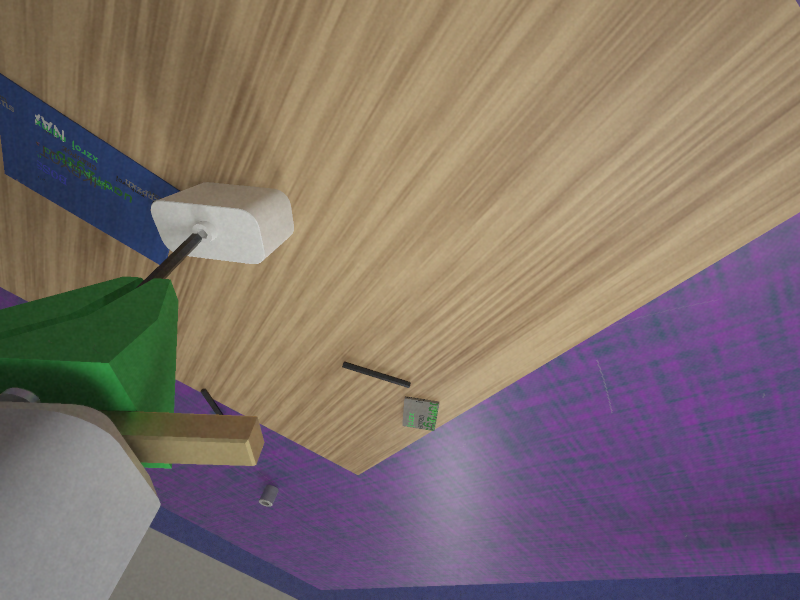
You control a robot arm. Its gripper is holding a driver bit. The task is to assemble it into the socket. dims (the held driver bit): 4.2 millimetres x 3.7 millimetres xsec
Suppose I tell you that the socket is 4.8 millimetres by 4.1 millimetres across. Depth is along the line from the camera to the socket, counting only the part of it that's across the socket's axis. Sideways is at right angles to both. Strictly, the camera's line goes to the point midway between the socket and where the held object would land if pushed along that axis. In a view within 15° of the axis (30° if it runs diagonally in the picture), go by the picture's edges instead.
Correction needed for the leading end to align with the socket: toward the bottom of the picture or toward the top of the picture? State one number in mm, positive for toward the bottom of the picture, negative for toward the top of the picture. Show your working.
Leading end at x=197, y=237, socket at x=202, y=233
Gap along the axis ≈ 3.0 mm
Pushed straight in, it lands at x=202, y=234
Its miss has a component of 0.4 px toward the bottom of the picture
Scale that way ≈ 2.78 px/mm
Offset = 0.4 / 2.78 = 0.1 mm
Answer: -0.1

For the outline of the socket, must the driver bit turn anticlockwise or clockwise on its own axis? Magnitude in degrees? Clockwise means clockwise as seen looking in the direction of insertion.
Hard to tell from this view: probably between 12 degrees clockwise and 18 degrees anticlockwise. A closer look or another angle would help.
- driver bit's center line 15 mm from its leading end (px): x=175, y=259
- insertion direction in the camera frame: [0.15, -0.56, 0.82]
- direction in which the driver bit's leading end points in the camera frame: [0.06, -0.68, 0.73]
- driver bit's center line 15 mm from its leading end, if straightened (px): x=169, y=253
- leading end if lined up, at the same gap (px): x=197, y=236
